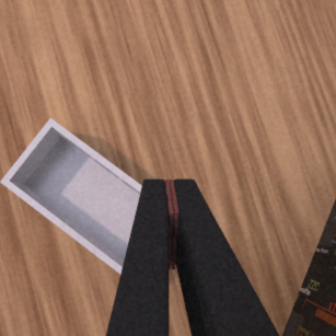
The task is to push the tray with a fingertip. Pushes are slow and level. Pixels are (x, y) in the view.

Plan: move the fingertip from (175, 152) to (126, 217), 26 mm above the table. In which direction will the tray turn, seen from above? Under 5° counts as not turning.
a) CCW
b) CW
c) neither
b
